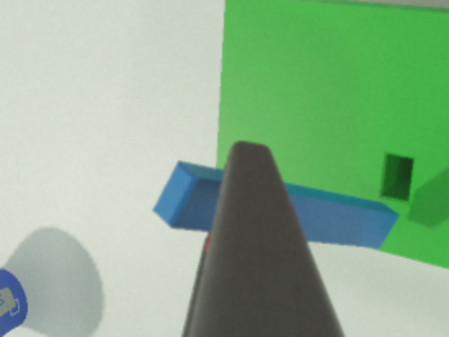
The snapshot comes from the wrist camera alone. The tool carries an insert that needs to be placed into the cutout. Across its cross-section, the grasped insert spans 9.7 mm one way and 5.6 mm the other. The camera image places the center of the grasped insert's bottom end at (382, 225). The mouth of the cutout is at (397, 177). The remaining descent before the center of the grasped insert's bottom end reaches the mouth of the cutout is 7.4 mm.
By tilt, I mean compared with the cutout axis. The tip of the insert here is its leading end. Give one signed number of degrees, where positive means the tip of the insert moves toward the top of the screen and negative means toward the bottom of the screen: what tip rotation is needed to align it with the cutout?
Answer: 18.2
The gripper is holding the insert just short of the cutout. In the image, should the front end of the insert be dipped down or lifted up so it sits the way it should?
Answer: up
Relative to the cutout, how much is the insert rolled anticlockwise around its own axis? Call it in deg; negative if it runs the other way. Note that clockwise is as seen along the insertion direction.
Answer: -18.7
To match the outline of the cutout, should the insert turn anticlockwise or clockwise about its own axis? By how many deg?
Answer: Anticlockwise, 18.7°
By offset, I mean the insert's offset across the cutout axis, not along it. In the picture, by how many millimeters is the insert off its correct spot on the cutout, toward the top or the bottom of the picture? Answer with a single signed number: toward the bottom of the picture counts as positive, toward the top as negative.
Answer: +10.5 mm
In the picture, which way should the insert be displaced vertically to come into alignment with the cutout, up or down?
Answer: Up
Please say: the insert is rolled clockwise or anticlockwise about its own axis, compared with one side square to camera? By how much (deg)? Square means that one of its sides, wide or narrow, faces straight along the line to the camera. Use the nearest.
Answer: Clockwise, 25.2°
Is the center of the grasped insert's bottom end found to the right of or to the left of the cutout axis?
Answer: Left
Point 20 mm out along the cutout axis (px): (367, 196)
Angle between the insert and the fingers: 58.0°
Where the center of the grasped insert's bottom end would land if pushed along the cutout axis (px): (392, 217)
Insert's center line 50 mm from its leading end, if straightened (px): (287, 299)
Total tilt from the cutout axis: 20.2°
